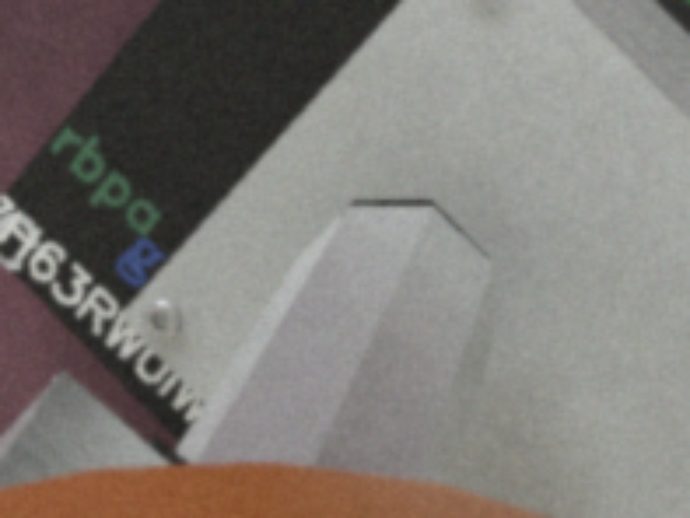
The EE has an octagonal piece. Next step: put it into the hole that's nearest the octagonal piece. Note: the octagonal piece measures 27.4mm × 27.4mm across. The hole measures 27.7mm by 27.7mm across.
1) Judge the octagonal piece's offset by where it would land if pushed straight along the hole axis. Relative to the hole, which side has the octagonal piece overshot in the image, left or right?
Right
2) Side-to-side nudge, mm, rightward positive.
-3.2 mm
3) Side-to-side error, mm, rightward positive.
3.2 mm
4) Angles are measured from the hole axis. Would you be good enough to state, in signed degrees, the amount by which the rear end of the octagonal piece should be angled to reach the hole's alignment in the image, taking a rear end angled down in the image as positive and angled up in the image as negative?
-9°
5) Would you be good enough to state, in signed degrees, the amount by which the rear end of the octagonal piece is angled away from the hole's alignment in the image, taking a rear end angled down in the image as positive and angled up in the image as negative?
+9°
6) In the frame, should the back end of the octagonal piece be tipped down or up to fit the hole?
up
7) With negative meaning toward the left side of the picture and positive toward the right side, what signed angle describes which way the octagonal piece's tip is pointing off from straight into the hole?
-5°
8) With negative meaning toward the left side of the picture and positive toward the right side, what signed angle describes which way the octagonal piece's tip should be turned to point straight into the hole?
+5°
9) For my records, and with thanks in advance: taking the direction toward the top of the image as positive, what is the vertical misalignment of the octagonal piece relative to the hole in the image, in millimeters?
+2.1 mm
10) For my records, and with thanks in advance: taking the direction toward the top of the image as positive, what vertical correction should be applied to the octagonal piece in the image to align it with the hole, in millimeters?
-2.1 mm
